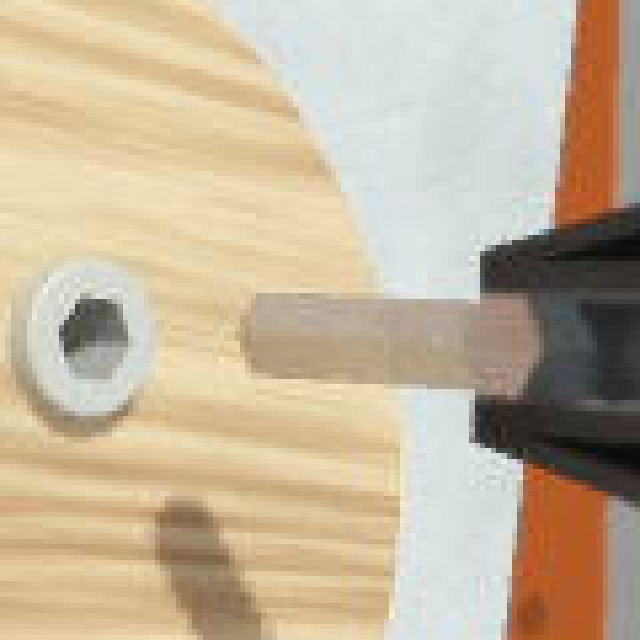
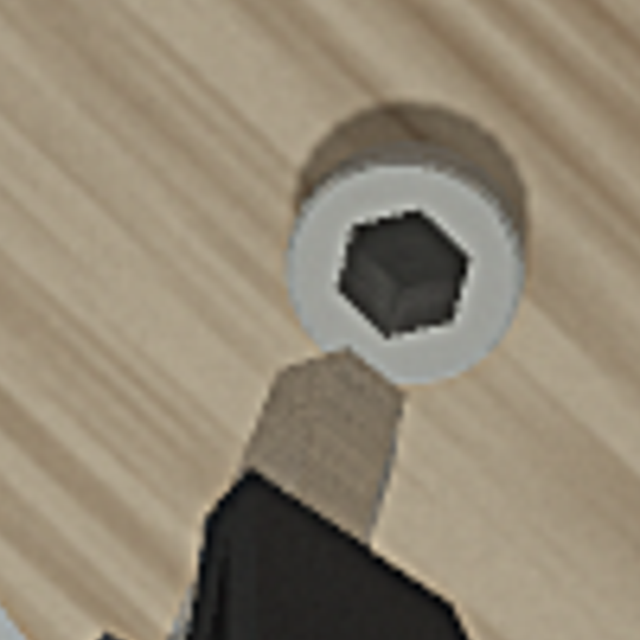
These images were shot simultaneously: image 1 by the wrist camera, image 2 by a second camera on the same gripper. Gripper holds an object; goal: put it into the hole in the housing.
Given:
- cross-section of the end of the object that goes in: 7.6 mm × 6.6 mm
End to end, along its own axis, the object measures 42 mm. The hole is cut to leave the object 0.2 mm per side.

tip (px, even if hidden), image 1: (267, 335)
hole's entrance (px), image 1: (95, 338)
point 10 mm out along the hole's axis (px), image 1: (171, 342)
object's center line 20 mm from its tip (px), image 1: (447, 344)
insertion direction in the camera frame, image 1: [-0.71, -0.04, 0.70]
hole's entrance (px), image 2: (402, 274)
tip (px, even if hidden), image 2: (337, 412)
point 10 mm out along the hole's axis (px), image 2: (382, 331)
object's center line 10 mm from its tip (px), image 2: (312, 484)
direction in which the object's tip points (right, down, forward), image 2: [0.14, -0.35, 0.92]
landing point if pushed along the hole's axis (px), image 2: (386, 282)
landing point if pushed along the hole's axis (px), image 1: (99, 327)

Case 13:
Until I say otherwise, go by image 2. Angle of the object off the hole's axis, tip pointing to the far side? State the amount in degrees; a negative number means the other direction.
0

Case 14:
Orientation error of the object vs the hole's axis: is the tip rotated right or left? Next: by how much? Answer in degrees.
0 deg

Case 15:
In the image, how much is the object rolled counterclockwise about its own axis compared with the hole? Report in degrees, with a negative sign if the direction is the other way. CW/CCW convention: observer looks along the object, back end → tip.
5

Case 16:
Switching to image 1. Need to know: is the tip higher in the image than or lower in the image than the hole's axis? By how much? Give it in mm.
1 mm higher

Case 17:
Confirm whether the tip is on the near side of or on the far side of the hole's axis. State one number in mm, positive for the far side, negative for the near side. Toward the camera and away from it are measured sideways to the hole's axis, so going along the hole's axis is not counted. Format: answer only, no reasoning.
0
